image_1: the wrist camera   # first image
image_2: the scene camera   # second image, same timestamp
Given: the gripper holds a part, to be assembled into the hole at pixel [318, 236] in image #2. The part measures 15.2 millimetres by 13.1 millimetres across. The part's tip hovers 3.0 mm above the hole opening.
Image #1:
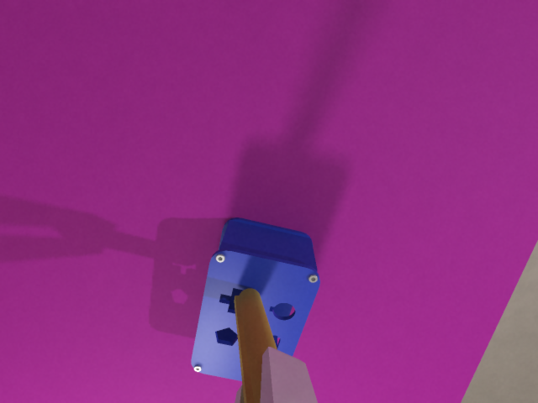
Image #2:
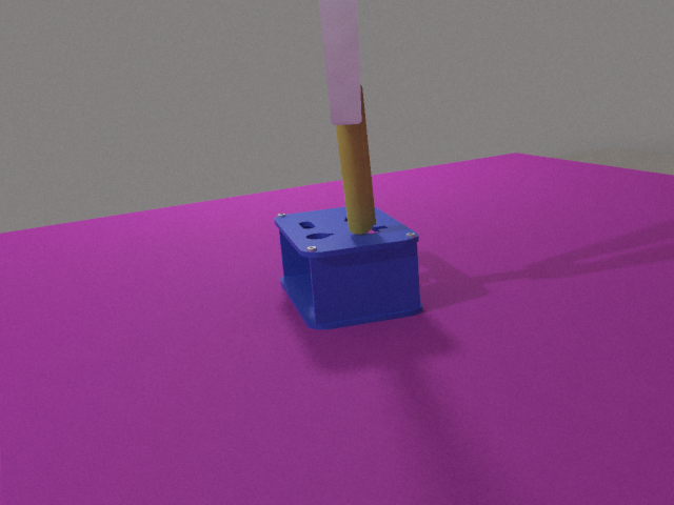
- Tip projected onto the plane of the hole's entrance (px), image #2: (360, 233)
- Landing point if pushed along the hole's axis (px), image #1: (249, 295)
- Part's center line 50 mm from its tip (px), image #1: (260, 351)
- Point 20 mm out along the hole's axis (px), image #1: (284, 339)
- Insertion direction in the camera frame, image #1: [0.03, -0.39, 0.92]
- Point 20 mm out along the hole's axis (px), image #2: (314, 200)
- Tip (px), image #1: (249, 298)

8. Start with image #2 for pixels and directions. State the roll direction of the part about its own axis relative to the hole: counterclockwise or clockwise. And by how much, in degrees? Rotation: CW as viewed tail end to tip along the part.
Counterclockwise, 4°

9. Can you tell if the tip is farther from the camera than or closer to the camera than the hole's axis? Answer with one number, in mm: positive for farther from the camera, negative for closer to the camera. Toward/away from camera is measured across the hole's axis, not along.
-1.4
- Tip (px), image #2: (360, 227)
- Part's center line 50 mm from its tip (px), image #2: (351, 146)

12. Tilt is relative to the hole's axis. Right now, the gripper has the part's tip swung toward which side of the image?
Right

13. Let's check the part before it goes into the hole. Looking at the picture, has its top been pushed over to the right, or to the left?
Left
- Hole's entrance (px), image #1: (284, 311)

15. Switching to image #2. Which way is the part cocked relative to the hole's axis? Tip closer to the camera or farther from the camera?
Farther

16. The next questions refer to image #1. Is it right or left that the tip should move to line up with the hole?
Right
